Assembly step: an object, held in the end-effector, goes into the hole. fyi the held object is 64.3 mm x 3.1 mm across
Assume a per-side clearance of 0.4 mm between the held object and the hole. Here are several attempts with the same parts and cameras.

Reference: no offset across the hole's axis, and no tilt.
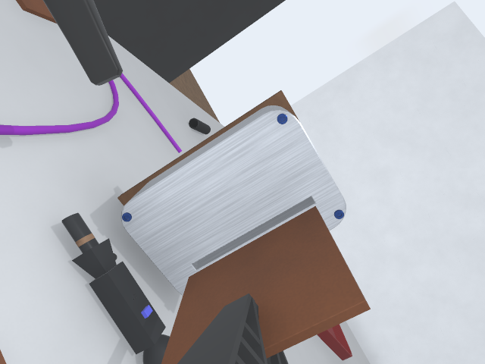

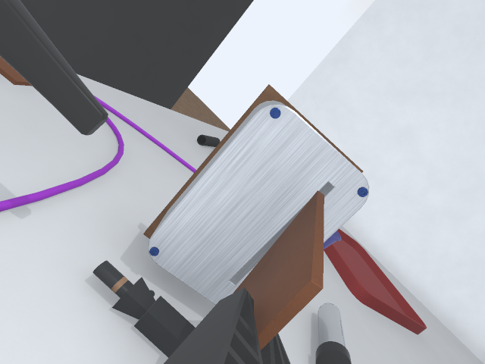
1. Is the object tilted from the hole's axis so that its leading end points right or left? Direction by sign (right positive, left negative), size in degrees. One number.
+13
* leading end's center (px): x=274, y=248
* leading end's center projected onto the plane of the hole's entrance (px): x=273, y=240
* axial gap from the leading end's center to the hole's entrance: 6 mm

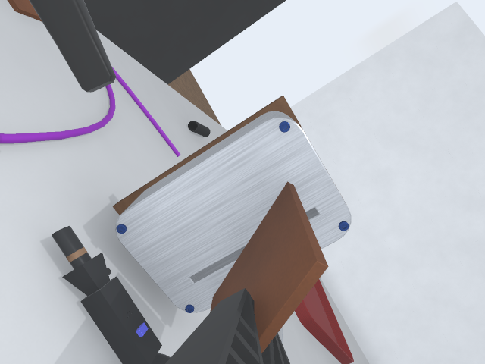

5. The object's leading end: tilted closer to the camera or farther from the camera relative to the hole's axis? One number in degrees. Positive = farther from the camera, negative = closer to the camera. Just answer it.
0

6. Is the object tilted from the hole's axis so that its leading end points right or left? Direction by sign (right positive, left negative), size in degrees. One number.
0
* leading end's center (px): x=250, y=244
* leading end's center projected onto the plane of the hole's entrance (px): x=250, y=242
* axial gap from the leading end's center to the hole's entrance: 2 mm

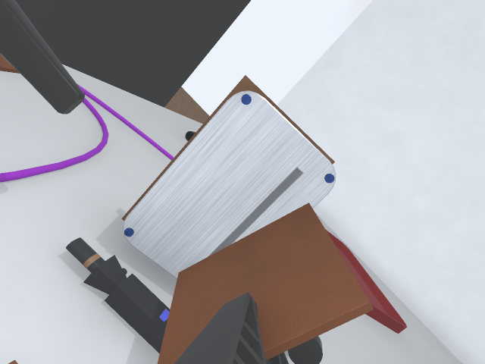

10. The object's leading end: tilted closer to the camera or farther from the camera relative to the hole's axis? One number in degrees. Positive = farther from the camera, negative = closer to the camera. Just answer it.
-3

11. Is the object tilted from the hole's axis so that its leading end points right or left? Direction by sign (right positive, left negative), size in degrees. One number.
-4
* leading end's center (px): x=243, y=241
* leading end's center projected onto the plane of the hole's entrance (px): x=243, y=228
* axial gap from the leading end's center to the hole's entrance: 12 mm

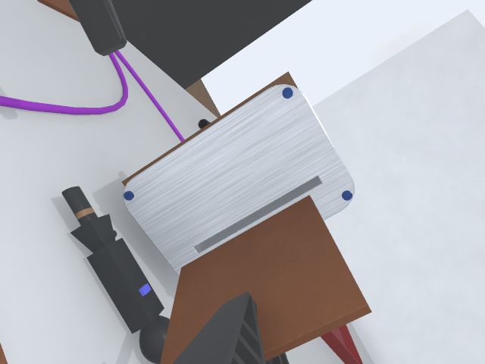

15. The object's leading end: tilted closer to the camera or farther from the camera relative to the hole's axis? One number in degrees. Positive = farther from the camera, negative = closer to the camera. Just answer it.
-8

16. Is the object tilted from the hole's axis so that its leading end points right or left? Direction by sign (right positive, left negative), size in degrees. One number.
-6
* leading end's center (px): x=244, y=235
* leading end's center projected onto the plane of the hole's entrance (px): x=245, y=227
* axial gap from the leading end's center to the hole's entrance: 8 mm

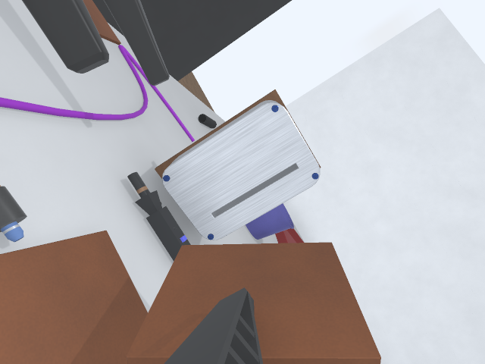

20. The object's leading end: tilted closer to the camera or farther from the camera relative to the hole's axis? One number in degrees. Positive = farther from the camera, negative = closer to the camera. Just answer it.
0

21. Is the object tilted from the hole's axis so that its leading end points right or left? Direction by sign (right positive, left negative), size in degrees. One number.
+2
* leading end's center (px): x=255, y=246
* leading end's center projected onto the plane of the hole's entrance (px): x=254, y=191
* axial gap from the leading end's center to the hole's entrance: 69 mm

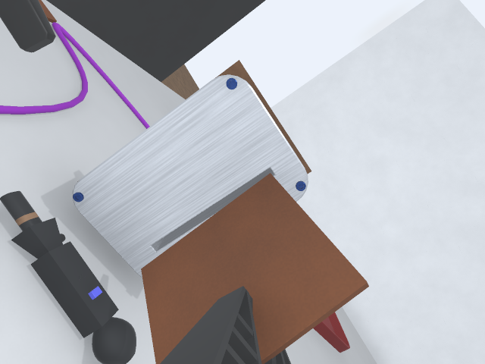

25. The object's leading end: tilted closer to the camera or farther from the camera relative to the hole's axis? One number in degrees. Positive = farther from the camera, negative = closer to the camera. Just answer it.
-8

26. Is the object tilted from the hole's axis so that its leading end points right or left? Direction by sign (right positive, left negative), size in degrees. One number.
-27
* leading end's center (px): x=207, y=222
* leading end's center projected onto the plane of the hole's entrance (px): x=210, y=211
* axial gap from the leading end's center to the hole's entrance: 10 mm
